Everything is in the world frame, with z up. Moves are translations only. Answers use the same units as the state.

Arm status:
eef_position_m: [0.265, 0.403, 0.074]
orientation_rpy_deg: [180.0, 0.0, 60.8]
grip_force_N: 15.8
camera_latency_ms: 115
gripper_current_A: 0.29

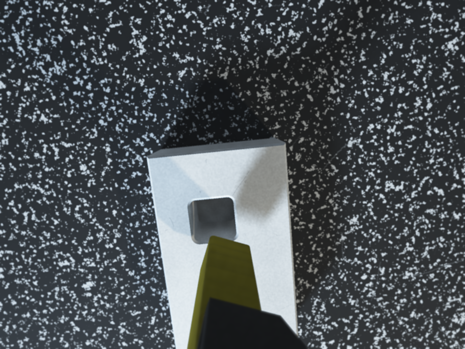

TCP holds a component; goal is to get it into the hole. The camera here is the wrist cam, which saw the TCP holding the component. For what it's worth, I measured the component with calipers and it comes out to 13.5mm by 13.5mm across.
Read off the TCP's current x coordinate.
0.265
